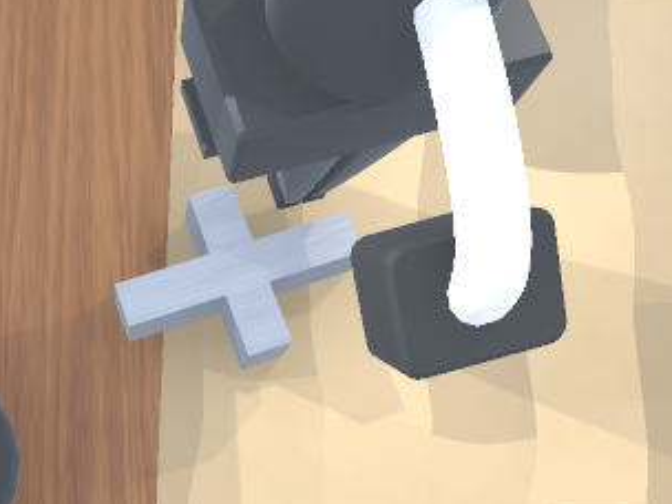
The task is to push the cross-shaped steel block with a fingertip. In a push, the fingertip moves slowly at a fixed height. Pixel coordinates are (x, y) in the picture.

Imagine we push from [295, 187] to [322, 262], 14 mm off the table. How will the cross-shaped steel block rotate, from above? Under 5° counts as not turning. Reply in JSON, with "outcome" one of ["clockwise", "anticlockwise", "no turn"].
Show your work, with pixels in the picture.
In the picture, it goes mostly down.
The center of mass is at [235, 277].
The push's line passes right of the center of mass.
Pushing down, right of the center of mass, turns it clockwise.
Answer: {"outcome": "clockwise"}
